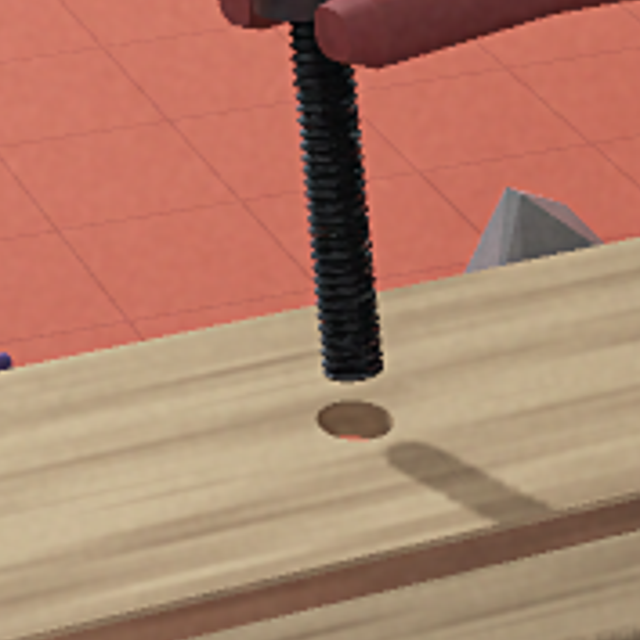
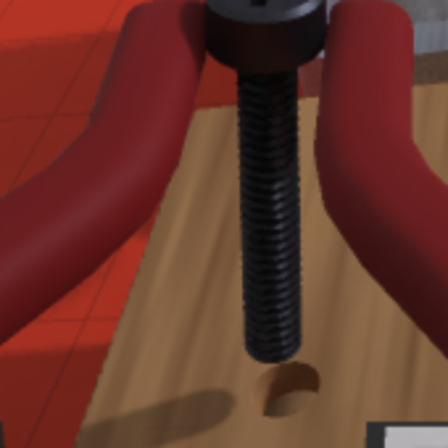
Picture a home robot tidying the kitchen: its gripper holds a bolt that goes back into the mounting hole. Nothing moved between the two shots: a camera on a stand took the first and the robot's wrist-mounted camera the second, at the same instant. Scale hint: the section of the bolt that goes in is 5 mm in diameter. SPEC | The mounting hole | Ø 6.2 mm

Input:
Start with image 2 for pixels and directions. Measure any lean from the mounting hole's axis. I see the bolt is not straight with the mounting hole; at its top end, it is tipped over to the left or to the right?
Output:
It is tipped to the right.
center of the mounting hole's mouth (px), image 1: x=355, y=420
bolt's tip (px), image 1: x=353, y=372
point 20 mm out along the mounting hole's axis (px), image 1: x=367, y=197
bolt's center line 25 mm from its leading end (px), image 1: x=323, y=69
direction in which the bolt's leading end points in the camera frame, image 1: [0.12, 0.95, 0.30]
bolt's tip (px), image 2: x=273, y=344
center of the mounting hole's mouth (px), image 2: x=285, y=389
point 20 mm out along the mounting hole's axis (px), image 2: x=229, y=204
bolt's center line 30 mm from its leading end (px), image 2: x=266, y=41
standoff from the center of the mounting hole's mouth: 5 mm
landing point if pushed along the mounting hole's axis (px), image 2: x=285, y=385
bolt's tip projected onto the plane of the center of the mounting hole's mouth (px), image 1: x=350, y=421

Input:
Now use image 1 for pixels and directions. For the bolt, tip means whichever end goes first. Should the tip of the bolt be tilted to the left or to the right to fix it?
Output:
The tip should be tilted to the left.

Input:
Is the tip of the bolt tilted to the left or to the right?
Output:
The tip is tilted to the right.
